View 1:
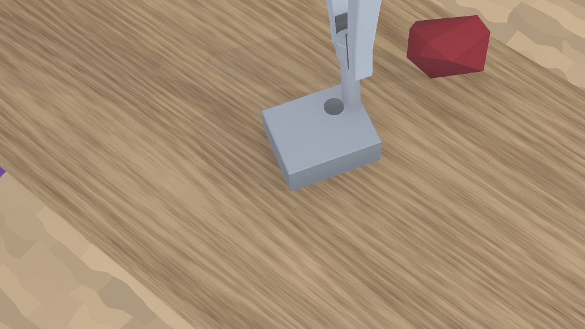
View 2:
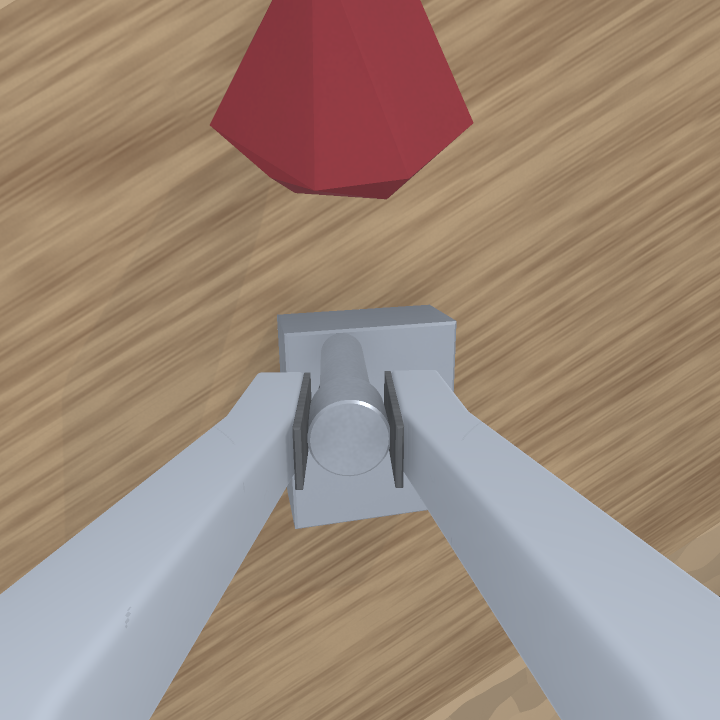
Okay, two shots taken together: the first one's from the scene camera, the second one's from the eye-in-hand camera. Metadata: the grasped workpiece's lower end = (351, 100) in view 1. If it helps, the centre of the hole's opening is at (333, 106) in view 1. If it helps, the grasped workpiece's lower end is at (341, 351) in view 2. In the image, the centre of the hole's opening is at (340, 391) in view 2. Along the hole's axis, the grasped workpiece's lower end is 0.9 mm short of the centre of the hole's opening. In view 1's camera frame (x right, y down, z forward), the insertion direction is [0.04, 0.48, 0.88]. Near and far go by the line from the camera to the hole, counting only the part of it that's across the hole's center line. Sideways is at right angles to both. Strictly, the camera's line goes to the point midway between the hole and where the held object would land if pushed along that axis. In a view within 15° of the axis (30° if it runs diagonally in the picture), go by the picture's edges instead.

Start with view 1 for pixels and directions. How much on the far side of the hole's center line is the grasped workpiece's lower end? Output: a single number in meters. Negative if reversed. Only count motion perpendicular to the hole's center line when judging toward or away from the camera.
0.0043

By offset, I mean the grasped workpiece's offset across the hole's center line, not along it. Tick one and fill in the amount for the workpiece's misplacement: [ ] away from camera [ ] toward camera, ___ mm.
Away from camera, 4.3 mm

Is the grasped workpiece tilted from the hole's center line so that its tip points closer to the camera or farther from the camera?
Closer

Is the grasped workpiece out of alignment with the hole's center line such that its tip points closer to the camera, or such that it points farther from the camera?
Closer

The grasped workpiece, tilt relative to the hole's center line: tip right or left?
Right

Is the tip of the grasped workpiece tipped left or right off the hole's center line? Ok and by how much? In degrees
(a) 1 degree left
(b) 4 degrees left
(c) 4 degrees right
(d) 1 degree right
c

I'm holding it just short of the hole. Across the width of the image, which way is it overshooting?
To the right.

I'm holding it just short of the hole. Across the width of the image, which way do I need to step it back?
To the left.
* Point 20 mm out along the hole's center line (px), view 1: (333, 88)
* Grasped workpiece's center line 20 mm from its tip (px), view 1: (350, 78)
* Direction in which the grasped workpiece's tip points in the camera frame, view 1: [0.10, 0.61, 0.79]
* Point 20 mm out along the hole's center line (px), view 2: (356, 419)
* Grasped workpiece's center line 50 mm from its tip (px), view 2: (348, 429)
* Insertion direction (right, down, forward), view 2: [-0.22, -0.29, 0.93]
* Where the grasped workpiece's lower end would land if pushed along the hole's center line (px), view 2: (341, 350)
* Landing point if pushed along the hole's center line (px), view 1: (351, 101)
